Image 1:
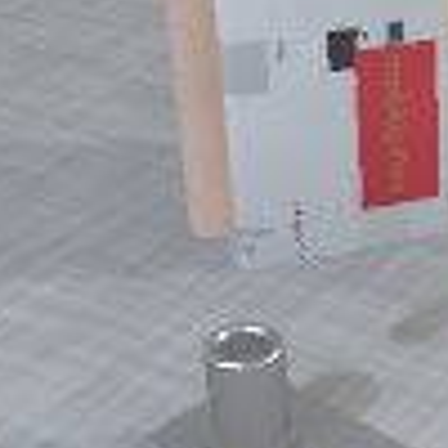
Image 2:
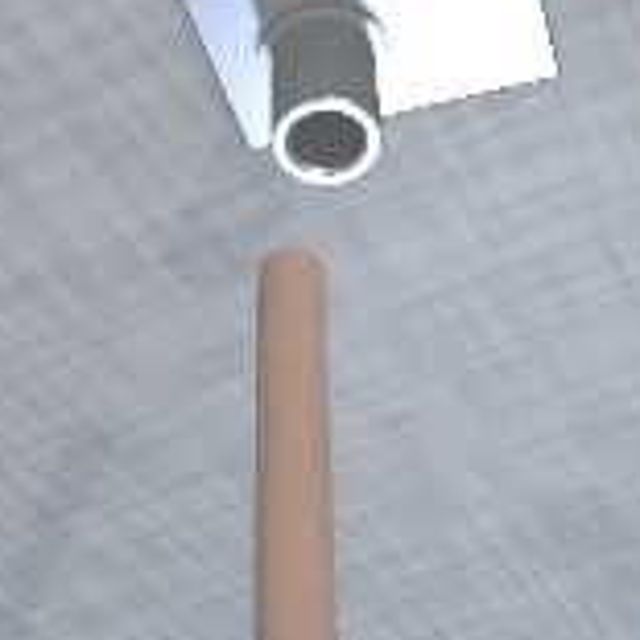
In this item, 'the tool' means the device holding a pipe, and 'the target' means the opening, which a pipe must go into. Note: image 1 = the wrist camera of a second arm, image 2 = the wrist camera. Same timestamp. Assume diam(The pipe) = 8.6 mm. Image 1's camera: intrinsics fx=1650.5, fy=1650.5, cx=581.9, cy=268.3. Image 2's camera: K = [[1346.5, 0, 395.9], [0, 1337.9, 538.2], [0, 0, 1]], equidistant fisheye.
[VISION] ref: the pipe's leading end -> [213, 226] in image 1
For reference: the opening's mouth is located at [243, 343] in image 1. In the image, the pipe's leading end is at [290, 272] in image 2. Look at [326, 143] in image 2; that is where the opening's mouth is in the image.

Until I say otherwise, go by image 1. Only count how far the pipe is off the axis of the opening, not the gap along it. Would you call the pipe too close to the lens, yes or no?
No

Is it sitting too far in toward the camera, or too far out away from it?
Too far out away from it

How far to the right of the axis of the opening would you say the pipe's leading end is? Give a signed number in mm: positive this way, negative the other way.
-4

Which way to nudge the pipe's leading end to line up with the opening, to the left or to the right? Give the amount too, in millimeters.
right, 4 mm

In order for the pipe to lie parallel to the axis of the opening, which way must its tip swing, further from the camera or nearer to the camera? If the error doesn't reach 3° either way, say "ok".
ok

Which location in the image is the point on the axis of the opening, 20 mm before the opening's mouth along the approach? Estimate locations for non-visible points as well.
[235, 256]

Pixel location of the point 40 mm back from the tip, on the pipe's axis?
[193, 32]

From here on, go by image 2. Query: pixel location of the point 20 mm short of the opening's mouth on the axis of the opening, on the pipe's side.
[329, 237]

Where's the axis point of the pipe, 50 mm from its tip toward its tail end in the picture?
[295, 600]

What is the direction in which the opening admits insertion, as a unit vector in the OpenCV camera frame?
[-0.06, -0.82, 0.57]

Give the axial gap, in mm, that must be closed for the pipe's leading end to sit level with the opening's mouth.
25 mm

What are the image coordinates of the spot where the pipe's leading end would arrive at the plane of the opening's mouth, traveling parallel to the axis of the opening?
[290, 153]

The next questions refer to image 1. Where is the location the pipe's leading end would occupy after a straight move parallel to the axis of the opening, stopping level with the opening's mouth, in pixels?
[224, 333]

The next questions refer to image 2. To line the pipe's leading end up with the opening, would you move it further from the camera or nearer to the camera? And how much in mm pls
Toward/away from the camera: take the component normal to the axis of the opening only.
nearer, 2 mm
